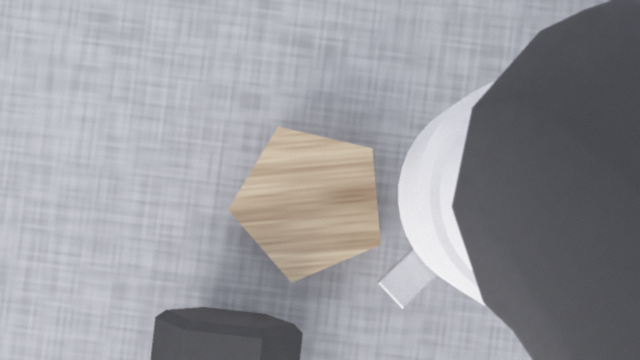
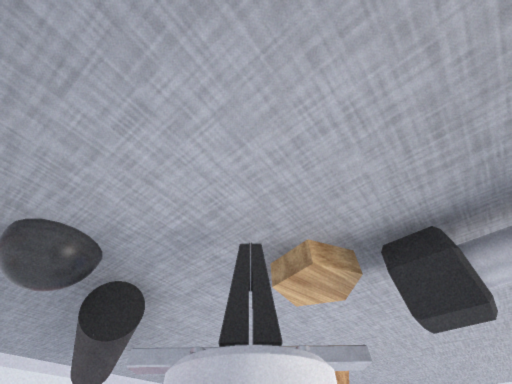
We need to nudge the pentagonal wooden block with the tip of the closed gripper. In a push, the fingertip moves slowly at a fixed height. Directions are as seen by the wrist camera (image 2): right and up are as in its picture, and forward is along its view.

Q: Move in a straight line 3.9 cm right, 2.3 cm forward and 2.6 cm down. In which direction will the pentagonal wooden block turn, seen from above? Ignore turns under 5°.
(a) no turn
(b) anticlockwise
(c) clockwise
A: a

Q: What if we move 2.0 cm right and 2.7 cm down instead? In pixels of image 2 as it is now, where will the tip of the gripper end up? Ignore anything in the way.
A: [286, 296]

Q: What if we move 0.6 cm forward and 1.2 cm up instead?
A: [250, 224]
